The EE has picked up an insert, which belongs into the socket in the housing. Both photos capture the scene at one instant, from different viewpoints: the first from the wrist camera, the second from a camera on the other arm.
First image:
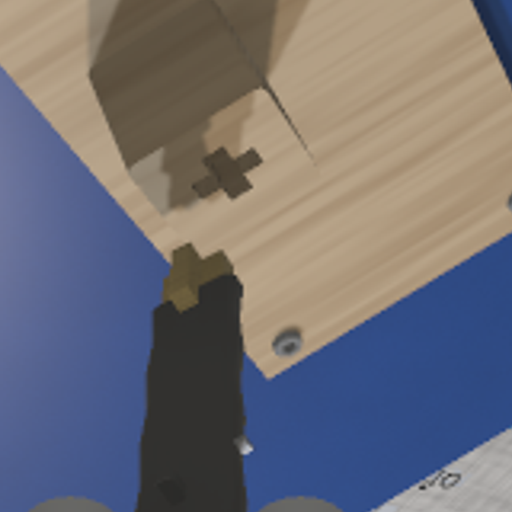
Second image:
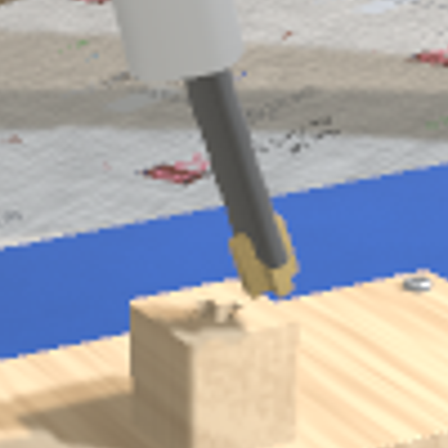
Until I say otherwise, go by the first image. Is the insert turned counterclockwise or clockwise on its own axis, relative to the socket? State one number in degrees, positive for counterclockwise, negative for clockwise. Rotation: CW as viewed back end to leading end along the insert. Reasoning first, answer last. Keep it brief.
Across its leading end, its midline runs from (168, 285) to (227, 256)
Matched to the socket, that would run from (168, 284) to (228, 256)
So it's rolled about 1° counterclockwise
Final answer: 1
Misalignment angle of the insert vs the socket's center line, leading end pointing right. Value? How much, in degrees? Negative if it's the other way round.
13
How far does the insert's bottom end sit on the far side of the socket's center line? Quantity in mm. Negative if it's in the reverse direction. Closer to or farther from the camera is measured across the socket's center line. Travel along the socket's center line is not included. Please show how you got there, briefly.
The first image: leading end at (198, 270), socket at (227, 173)
The second image: leading end at (271, 282), socket at (213, 310)
Let g be the gap along the axis, d the offset away from the first image's camera, and s the offset to the right in the first image
s ≈ -7.1 mm
In the first image it looks 7.6 mm out along the axis: 0.72 g + 0.69 d + 0.02 s = 7.6
In the second image it looks 7.3 mm across the axis (right is positive): 0.93 d - 0.36 s = 7.3
Solving: g = 5.9 mm, d = 5.1 mm
Final answer: 5.1
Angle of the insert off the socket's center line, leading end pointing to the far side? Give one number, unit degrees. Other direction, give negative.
21
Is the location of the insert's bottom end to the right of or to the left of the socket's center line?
Left
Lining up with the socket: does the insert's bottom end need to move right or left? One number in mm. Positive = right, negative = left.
7.1
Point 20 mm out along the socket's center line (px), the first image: (296, 311)
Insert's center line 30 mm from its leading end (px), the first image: (191, 461)
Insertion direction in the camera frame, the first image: [-0.30, -0.55, 0.78]
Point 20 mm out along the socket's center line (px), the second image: (214, 163)
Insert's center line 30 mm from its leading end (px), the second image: (213, 97)
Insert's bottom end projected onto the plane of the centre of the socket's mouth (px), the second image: (271, 325)
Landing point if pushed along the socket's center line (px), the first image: (181, 232)
